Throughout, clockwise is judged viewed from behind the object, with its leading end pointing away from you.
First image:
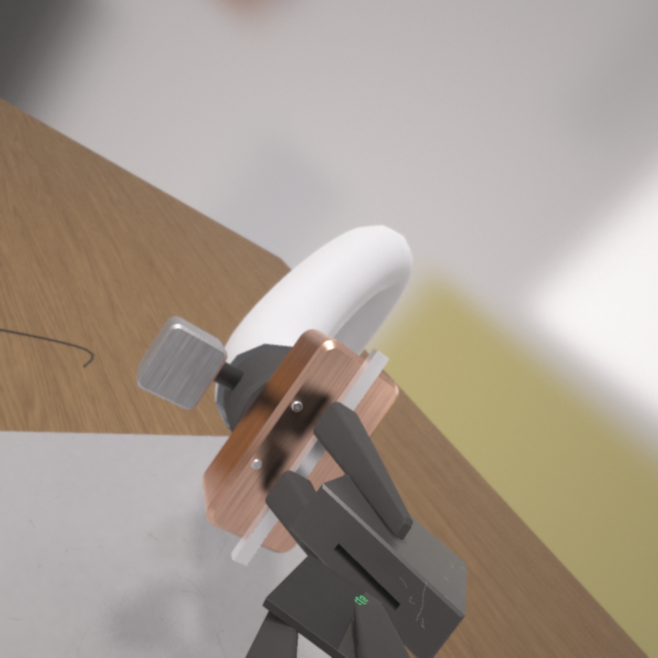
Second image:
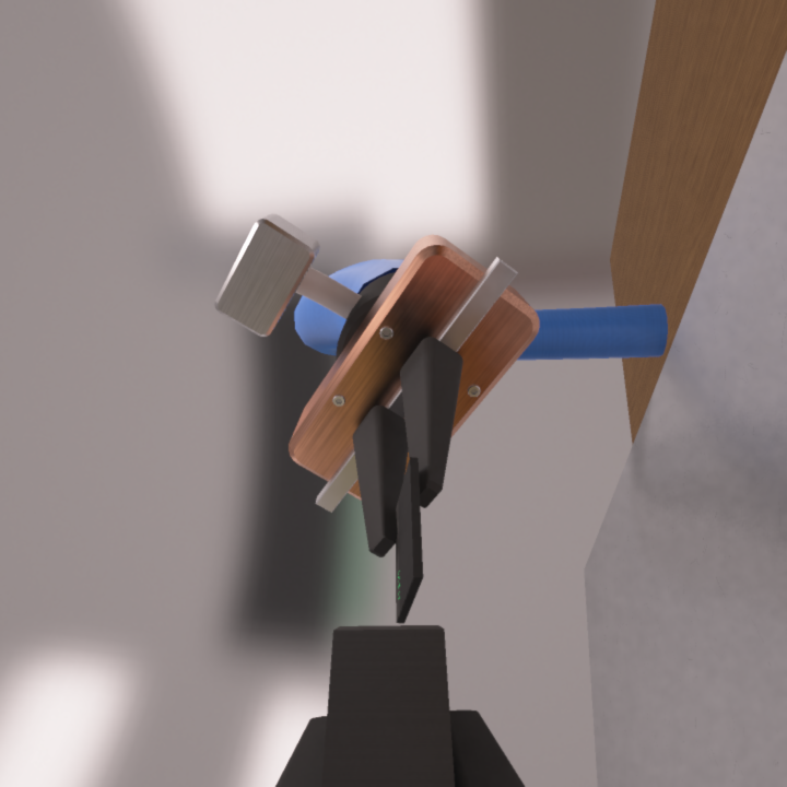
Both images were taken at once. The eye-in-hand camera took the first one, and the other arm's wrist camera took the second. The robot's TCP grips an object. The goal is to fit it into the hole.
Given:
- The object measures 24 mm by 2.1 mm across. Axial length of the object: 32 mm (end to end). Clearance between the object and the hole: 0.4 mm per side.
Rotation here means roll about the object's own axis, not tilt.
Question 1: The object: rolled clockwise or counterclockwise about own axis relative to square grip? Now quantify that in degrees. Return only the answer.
clockwise, 27°
